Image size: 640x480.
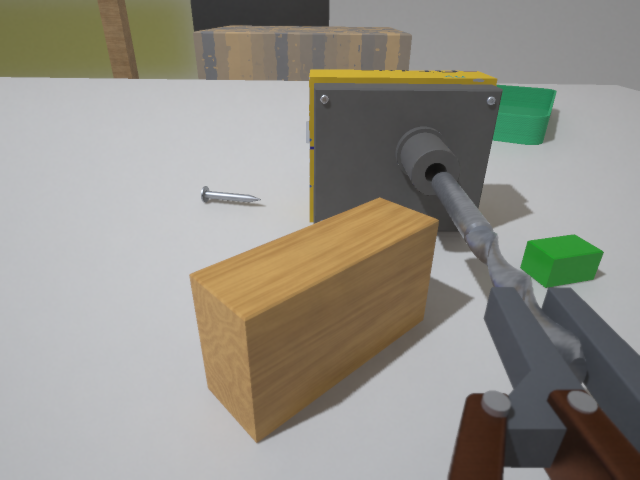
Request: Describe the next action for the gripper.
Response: It's lined up and straight, so guide it straight in.
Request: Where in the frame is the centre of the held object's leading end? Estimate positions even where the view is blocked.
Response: (442, 181)
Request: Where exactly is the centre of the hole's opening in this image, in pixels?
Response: (435, 173)
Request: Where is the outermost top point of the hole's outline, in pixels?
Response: (437, 162)
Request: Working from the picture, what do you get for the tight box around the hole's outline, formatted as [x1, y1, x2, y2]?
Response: [424, 162, 446, 183]
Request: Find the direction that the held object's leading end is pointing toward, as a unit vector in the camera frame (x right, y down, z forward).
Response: [0.00, -0.48, 0.88]
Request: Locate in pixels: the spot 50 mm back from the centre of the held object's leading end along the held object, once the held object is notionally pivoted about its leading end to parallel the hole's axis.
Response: (478, 233)
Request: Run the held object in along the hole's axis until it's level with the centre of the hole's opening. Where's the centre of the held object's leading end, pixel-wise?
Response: (436, 173)
